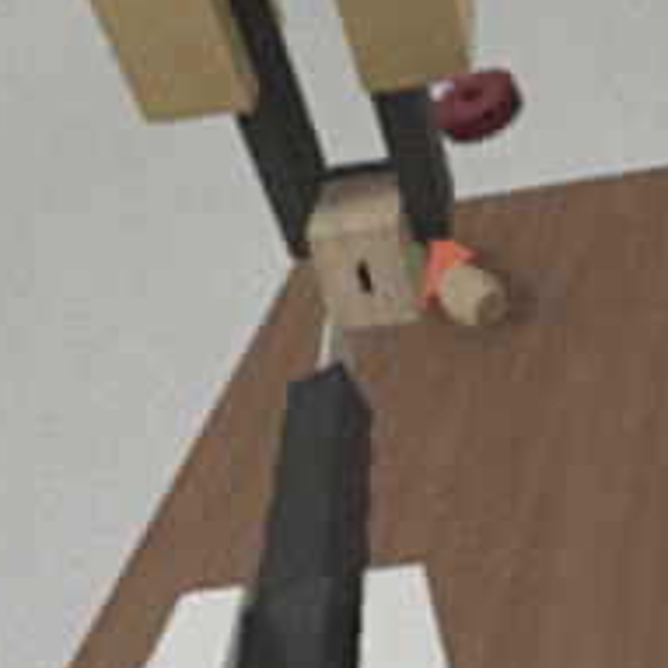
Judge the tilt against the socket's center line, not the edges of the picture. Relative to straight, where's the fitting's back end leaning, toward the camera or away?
It's leaning toward the camera.
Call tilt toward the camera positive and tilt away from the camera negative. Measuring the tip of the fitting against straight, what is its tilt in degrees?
-7°
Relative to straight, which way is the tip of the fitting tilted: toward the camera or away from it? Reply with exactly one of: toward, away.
away
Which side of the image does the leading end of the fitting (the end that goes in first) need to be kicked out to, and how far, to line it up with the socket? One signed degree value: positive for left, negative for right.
-6°
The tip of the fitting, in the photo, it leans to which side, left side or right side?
left
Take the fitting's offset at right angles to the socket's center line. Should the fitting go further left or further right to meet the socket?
right
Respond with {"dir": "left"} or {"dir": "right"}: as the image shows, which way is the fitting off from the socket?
{"dir": "left"}
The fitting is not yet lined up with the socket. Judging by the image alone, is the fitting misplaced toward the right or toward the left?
Toward the left
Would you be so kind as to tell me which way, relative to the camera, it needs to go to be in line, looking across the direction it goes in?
Away from the camera
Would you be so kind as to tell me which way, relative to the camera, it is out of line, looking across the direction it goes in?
Toward the camera
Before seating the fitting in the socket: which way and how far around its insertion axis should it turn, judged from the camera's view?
clockwise 13°
